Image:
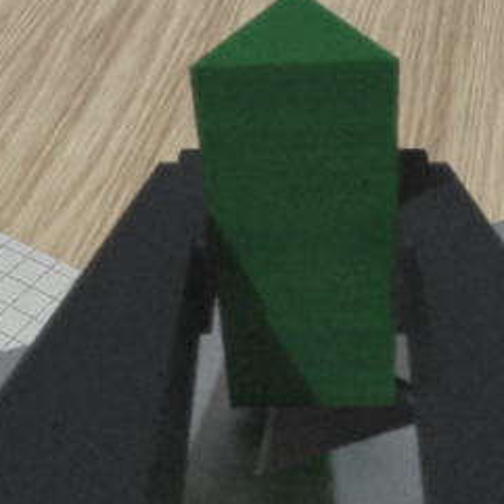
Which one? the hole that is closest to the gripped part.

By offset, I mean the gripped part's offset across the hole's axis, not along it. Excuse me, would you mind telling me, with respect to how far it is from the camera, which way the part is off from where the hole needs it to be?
Too far from the camera
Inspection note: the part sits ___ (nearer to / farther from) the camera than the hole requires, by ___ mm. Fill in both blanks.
Farther from, 3 mm
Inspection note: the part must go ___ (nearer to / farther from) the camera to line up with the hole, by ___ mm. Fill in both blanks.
Nearer to, 3 mm
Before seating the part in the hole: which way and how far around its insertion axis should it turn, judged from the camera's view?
counterclockwise 23°
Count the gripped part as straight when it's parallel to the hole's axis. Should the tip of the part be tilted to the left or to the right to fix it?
The tip should be tilted to the left.
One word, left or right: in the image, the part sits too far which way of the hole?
left
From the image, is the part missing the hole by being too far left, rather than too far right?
Yes
